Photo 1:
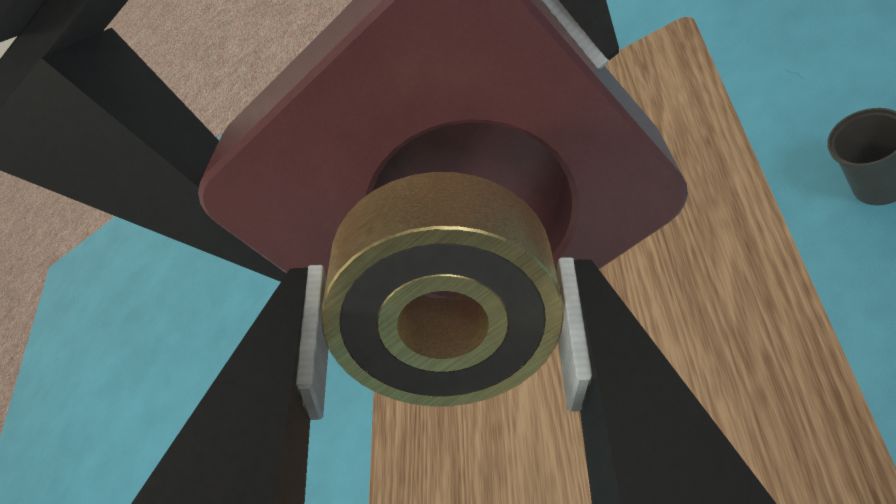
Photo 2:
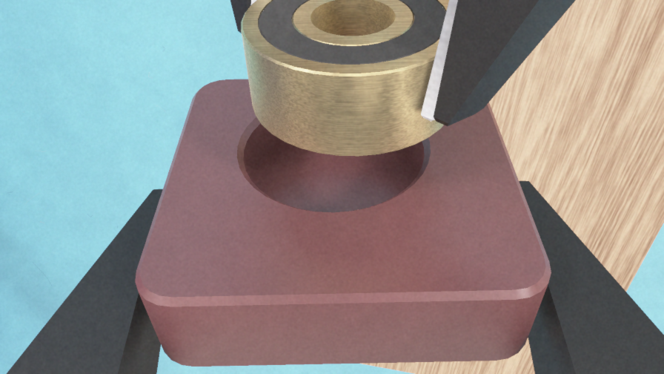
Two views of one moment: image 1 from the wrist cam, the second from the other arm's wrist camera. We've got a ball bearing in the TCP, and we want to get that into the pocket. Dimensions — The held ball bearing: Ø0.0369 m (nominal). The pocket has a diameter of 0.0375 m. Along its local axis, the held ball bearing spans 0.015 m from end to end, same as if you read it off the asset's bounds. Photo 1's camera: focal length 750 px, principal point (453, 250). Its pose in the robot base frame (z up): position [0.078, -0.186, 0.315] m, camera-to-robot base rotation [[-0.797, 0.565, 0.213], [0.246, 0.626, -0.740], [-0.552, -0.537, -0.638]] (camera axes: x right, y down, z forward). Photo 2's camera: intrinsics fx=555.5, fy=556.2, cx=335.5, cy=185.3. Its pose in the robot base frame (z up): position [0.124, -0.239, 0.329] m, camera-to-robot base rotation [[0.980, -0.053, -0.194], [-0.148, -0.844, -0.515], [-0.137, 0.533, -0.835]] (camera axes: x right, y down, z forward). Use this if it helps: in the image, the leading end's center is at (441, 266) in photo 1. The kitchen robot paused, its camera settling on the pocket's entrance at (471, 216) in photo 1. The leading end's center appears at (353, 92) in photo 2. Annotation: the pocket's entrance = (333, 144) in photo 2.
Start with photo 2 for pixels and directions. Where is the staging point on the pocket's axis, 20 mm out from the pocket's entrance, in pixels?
(330, 57)
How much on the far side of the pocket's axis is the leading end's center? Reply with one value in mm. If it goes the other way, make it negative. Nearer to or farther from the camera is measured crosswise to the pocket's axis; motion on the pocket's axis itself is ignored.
-4.3
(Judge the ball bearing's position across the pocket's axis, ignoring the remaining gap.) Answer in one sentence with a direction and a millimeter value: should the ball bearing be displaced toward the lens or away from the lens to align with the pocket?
It should be displaced 4.3 mm away from the lens.
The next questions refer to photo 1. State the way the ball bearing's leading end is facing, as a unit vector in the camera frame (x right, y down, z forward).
[-0.03, -0.60, 0.80]
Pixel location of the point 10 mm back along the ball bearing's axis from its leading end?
(442, 305)
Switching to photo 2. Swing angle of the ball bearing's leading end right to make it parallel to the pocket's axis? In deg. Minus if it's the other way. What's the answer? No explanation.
-0.2
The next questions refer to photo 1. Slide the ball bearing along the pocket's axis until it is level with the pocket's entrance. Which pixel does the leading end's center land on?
(440, 215)
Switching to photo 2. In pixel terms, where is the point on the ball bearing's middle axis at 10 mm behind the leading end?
(352, 42)
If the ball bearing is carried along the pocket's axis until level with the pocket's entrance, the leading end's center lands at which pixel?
(353, 157)
